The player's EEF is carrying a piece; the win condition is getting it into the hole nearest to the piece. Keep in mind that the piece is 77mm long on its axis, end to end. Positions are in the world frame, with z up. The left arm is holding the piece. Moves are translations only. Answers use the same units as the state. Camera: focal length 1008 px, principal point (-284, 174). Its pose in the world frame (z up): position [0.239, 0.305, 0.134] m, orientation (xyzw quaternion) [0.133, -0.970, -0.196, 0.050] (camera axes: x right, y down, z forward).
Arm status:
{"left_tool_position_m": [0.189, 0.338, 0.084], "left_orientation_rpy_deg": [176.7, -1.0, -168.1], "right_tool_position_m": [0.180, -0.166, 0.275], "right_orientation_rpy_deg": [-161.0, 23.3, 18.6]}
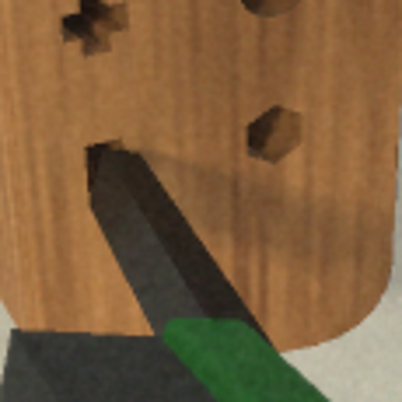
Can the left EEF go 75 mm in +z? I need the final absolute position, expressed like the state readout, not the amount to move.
[0.189, 0.338, 0.159]

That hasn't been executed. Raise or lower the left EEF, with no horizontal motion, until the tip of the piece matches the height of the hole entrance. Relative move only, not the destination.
[0.000, 0.000, -0.002]
